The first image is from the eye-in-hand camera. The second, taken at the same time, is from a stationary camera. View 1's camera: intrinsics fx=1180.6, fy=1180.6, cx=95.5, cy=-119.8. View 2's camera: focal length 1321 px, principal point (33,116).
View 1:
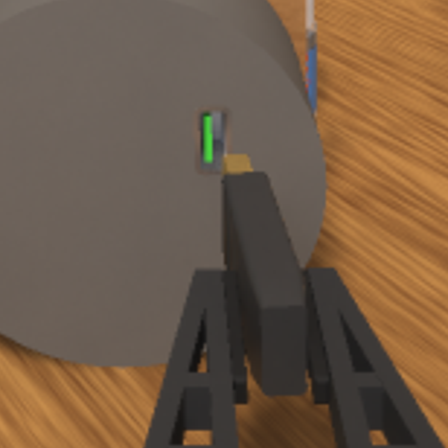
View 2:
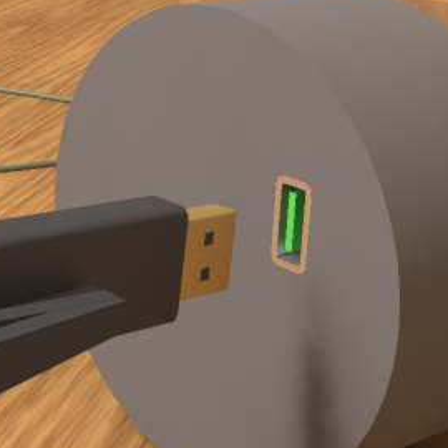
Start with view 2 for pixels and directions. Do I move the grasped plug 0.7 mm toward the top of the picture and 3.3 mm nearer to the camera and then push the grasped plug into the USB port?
Not yet. That move goes the wrong way. Swing the grasped plug's tail end 5 degrees further from the camera, pivoting on its tip. Move the grasped plug 0.7 mm toward the top of the picture and 3.3 mm further from the camera. Then push it straight in.

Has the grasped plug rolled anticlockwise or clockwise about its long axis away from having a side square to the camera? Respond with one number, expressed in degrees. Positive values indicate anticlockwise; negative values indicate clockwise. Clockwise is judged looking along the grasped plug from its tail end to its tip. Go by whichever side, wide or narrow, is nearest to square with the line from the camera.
-25

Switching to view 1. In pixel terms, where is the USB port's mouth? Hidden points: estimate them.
(213,141)

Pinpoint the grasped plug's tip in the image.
(235,184)

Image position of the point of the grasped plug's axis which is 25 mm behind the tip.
(256,256)

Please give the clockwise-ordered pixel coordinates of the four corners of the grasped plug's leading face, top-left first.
(222,154), (247,153), (248,214), (223,215)

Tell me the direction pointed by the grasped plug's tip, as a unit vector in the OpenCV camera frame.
[-0.02, -0.20, 0.98]

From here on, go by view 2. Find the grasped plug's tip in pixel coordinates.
(222,246)

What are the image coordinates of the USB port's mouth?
(291,224)

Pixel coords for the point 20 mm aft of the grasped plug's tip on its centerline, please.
(123,266)

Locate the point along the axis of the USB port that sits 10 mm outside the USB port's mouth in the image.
(245,235)

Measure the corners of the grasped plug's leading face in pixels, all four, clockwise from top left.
(215,202), (238,211), (229,290), (206,280)

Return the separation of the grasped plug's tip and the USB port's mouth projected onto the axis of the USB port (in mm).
18.0

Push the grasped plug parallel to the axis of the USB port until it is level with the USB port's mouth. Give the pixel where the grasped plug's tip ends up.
(307,225)

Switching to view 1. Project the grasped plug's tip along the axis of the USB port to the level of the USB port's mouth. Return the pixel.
(229,136)

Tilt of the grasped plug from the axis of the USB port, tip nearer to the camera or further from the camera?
Further

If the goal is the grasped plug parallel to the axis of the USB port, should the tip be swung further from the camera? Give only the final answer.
No

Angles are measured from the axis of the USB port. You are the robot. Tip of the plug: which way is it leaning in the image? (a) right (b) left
b

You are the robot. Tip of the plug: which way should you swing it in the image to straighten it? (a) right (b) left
a
